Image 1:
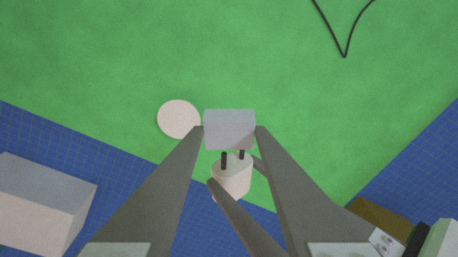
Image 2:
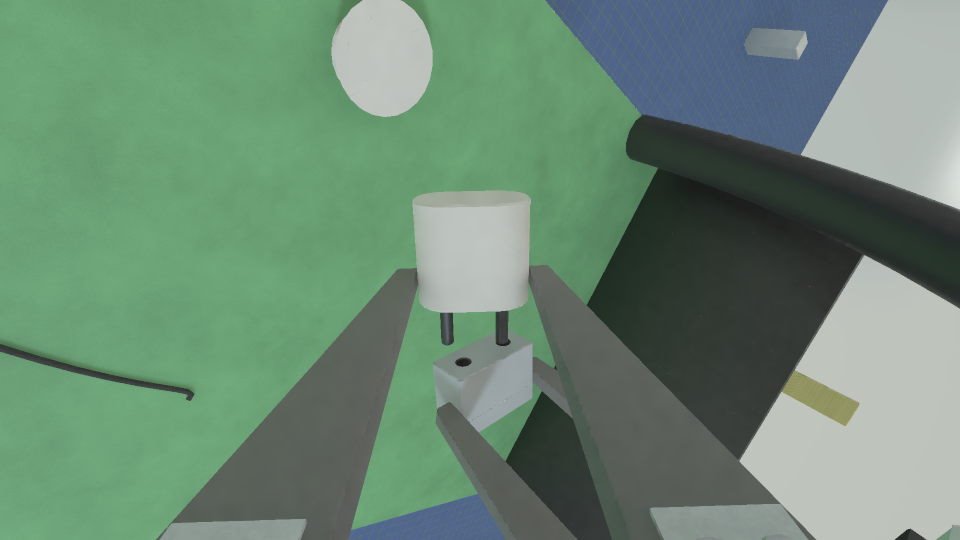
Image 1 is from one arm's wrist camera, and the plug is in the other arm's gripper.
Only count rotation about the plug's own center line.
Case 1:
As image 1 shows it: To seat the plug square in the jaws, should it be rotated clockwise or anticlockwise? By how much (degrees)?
0.0°
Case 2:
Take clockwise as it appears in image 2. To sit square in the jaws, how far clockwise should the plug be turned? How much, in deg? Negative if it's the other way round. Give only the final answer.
0.0
